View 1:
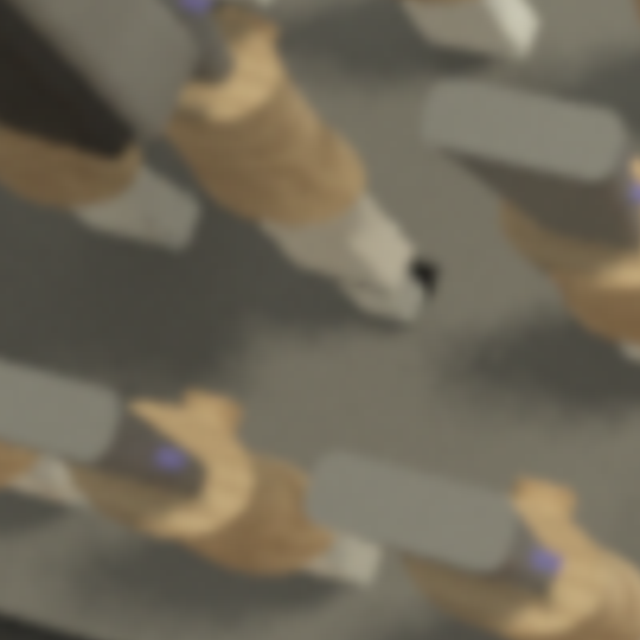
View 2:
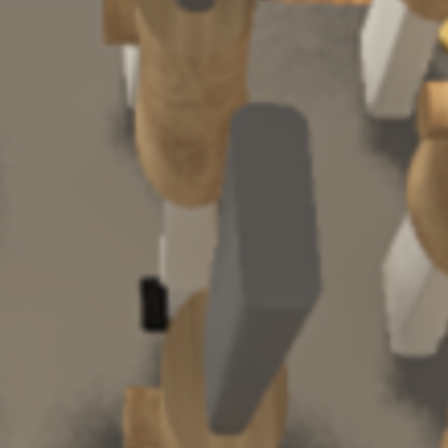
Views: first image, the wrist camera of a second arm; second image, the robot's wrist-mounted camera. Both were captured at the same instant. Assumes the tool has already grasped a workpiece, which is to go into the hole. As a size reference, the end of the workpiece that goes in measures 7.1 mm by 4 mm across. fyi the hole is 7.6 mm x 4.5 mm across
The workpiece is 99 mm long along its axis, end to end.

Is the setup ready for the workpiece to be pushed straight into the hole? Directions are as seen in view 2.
Not yet. Swing the workpiece's rear end 5° to the right and 4° further from the camera, pivoting on its tip. Roll it 4° anticlockwise, as seen from its rear end. Shift the workpiece 3.3 mm to the left and 0.8 mm nearer to the camera. Then slide it straight in.
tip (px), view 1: x=392, y=300
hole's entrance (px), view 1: x=405, y=276
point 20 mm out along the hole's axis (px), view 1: x=356, y=233
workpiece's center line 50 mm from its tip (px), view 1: x=249, y=135
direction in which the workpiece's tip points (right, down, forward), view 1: [0.22, 0.50, 0.84]
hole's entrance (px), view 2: x=159, y=303
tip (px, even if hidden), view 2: x=187, y=296
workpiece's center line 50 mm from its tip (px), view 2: x=193, y=74
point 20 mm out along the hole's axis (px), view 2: x=174, y=222
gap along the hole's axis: 1.9 mm
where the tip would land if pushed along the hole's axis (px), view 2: x=186, y=303
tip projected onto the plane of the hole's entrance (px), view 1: x=397, y=304

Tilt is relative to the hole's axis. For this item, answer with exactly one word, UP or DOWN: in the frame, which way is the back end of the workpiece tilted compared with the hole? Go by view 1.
UP

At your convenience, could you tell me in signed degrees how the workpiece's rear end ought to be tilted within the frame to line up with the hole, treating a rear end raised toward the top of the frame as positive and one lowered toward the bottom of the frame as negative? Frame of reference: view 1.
-6°
